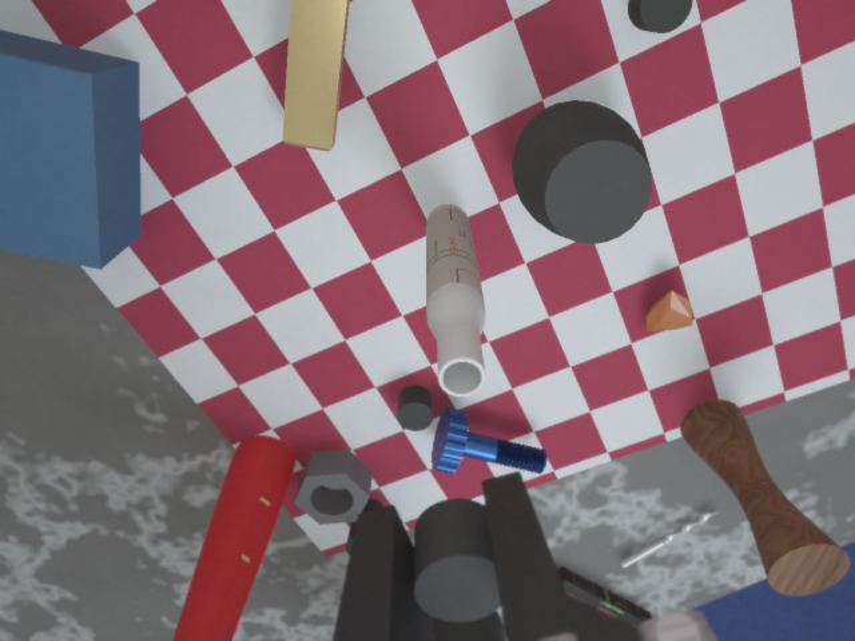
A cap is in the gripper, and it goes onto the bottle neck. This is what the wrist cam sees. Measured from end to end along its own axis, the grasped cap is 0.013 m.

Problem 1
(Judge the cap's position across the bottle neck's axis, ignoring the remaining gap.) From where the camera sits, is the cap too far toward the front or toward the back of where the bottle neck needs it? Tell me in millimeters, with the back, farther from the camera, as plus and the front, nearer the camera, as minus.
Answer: +9.1 mm

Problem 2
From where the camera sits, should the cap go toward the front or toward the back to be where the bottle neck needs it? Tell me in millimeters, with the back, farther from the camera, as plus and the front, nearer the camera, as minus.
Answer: -9.1 mm

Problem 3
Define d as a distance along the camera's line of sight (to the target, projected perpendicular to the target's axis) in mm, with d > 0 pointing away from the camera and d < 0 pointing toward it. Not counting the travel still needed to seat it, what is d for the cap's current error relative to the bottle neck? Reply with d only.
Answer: 9.1

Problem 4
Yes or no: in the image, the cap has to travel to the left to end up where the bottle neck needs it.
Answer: No

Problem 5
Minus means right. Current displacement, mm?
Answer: 3.6 mm

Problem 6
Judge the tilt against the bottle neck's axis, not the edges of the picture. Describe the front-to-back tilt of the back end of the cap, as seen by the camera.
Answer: Leaning toward the camera
